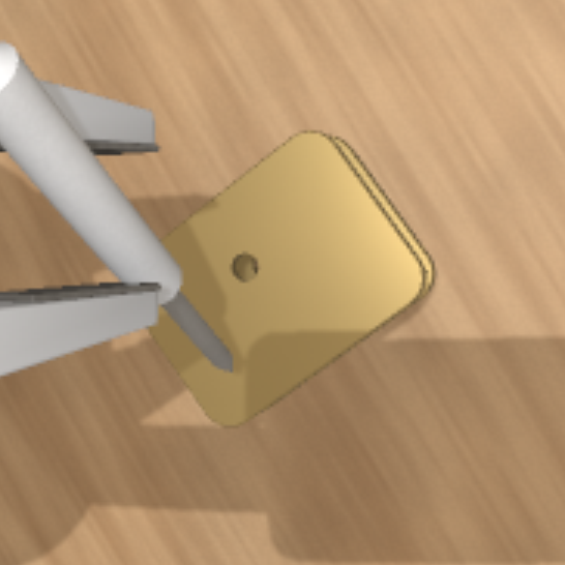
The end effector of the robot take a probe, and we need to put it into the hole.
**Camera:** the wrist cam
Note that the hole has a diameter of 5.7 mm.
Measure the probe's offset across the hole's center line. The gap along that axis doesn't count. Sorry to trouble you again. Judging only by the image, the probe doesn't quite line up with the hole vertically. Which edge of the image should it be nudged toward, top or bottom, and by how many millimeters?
Top, 18.4 mm

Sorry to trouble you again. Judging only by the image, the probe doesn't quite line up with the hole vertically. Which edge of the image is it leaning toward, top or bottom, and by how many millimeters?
Bottom, 18.4 mm

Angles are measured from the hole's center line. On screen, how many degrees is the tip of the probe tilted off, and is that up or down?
29°, down

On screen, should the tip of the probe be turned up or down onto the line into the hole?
up
